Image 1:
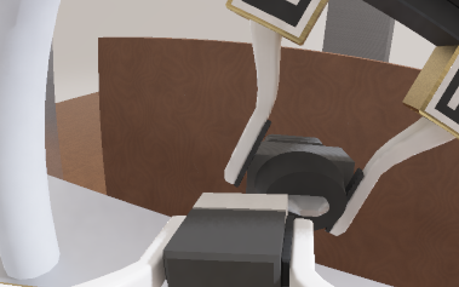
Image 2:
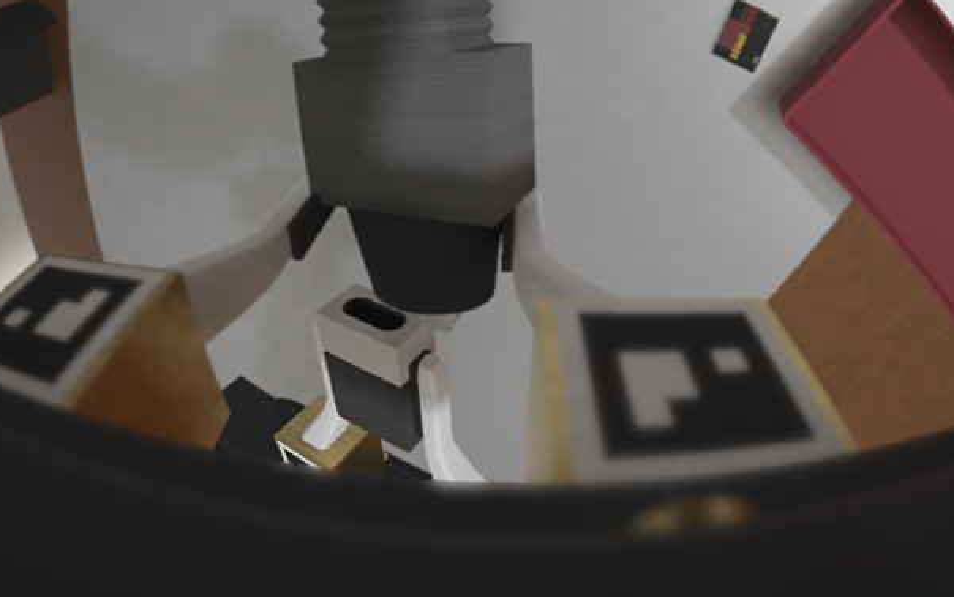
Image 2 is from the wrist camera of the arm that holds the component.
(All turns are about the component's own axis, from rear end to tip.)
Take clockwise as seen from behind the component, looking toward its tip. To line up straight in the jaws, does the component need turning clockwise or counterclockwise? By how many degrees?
22° counterclockwise
